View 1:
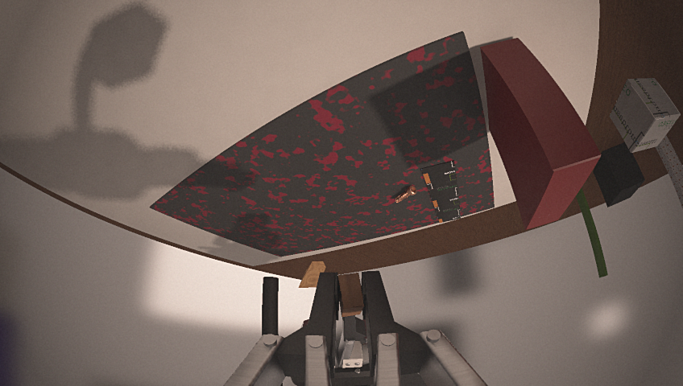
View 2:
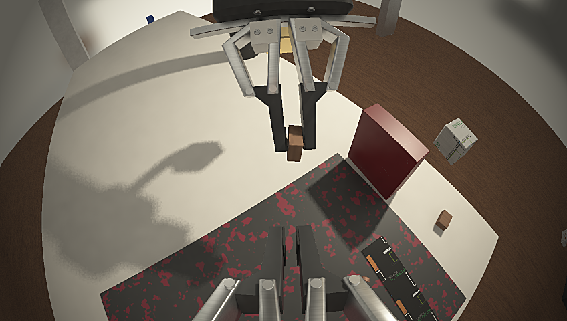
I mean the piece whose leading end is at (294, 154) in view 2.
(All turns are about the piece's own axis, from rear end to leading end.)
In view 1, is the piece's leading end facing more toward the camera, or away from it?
Away
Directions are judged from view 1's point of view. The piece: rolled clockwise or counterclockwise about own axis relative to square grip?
Counterclockwise
